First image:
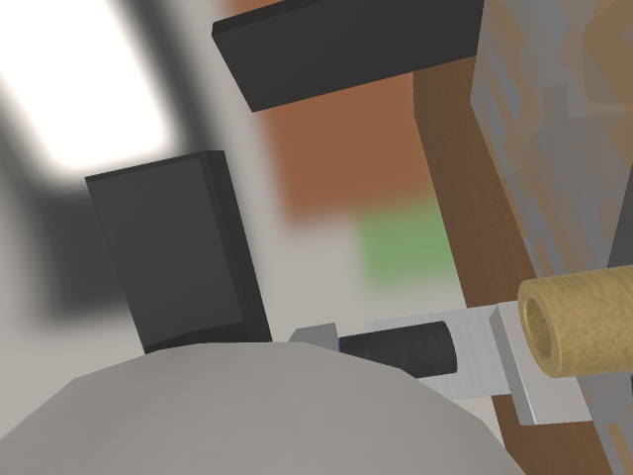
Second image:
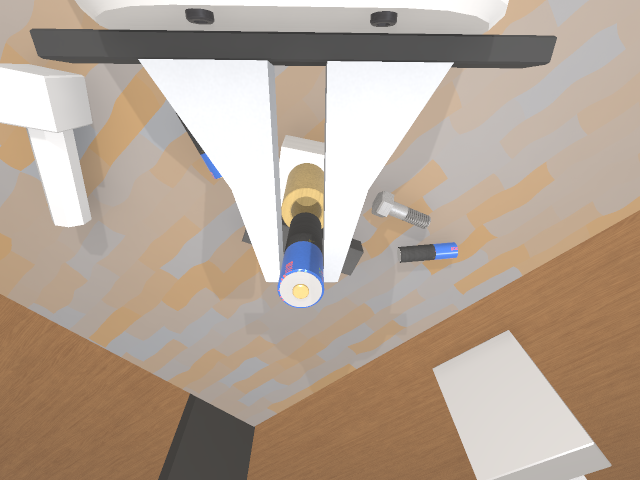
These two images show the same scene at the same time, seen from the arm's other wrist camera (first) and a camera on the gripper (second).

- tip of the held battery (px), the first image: (449, 346)
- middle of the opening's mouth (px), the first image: (536, 327)
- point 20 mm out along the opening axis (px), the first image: (462, 336)
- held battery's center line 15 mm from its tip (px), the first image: (396, 354)
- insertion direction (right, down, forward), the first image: [0.97, -0.18, -0.18]
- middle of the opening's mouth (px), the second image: (306, 212)
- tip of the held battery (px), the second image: (305, 226)
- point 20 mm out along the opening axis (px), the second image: (305, 229)
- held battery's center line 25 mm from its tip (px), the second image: (303, 252)
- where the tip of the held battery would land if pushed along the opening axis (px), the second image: (306, 205)
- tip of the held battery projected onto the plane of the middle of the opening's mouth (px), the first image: (542, 335)

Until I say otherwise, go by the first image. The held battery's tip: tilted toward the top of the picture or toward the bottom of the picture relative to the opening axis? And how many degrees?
up, 2°

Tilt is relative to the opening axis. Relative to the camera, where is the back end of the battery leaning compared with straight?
Toward the camera

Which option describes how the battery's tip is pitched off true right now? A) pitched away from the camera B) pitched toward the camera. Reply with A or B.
A

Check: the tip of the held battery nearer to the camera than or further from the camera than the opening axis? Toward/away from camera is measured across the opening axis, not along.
nearer

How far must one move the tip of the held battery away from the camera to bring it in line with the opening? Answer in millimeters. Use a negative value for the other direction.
3.2

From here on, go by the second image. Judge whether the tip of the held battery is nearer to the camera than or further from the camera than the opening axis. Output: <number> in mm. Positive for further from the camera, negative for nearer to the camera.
-3.9

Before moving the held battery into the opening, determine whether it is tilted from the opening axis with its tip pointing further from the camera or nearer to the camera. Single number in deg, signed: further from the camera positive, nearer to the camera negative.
5
